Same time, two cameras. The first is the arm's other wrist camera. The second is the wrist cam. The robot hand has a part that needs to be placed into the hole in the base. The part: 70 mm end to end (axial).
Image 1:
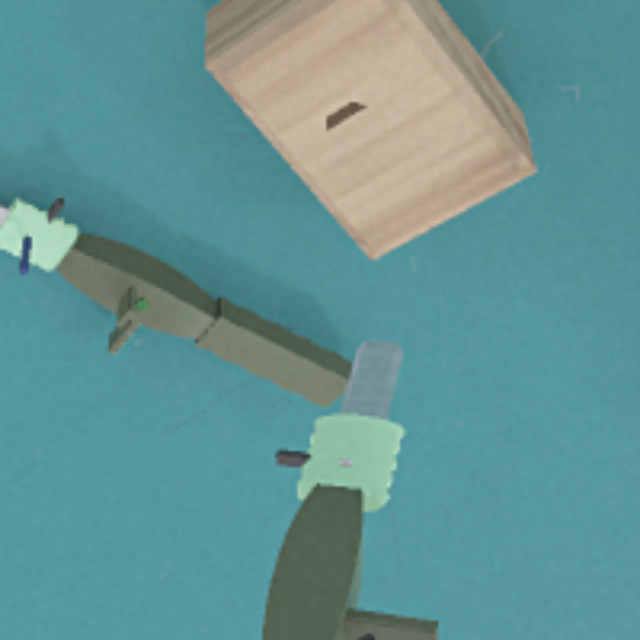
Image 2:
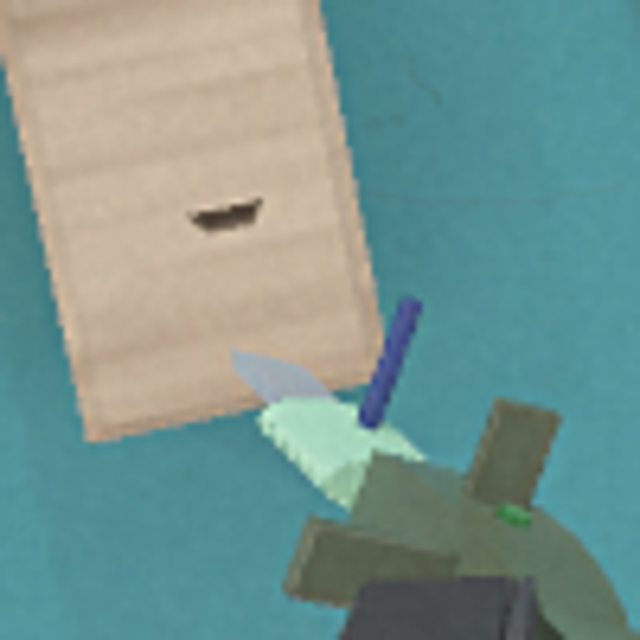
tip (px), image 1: [380, 344]
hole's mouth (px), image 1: [343, 114]
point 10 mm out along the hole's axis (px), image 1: [347, 158]
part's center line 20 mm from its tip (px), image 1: [344, 482]
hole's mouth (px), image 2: [226, 218]
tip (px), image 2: [261, 364]
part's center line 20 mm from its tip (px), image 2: [379, 478]
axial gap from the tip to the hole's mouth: 41.9 mm
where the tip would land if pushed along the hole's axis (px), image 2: [217, 174]
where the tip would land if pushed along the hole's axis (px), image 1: [358, 132]
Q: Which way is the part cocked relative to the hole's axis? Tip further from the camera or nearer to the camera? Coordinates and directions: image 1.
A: nearer
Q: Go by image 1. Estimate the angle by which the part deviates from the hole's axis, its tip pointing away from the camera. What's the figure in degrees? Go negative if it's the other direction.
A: -4
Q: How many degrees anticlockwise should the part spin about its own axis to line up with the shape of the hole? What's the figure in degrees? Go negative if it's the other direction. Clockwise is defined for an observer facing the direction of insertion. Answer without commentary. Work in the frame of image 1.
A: 31
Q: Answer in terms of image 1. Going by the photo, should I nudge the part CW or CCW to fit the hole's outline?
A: Nudge it 31° CCW.
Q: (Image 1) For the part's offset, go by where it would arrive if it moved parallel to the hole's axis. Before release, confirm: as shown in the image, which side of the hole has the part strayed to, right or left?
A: Right
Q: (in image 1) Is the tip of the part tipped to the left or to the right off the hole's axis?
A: right
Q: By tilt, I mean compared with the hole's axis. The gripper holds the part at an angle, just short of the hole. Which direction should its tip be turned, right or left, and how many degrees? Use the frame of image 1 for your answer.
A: Left, 14 degrees
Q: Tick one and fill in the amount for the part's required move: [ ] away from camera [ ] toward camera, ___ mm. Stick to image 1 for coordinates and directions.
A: Toward camera, 3.1 mm
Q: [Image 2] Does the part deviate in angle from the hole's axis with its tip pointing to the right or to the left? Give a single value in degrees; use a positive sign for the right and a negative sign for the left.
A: -14
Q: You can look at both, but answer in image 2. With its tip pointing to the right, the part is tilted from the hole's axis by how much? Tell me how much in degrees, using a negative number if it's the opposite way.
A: -14
